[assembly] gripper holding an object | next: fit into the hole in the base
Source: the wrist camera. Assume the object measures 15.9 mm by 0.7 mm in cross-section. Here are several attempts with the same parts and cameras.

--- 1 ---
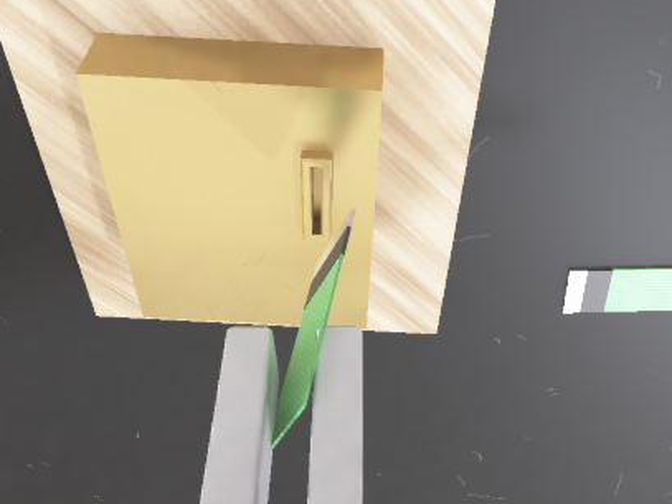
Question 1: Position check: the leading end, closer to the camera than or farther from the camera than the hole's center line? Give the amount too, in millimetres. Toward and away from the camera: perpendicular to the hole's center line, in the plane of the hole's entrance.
closer, 2.6 mm
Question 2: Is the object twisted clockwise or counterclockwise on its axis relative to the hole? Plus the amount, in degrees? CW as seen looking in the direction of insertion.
clockwise, 22°
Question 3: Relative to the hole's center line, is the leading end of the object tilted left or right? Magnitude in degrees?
right, 7°
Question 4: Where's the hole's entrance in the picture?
[316, 203]
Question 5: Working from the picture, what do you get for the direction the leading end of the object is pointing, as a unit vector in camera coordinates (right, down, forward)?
[0.16, -0.67, 0.73]

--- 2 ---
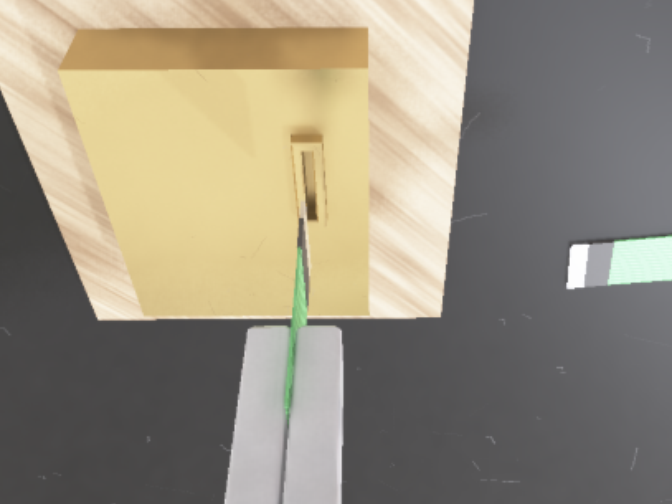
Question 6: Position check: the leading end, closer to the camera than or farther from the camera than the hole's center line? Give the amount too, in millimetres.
0.0 mm
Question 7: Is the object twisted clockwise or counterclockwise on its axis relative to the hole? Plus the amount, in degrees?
0°
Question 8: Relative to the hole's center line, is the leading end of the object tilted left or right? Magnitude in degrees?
0°
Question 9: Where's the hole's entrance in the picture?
[309, 188]
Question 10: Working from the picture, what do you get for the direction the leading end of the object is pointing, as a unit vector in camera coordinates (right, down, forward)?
[-0.01, -0.70, 0.72]
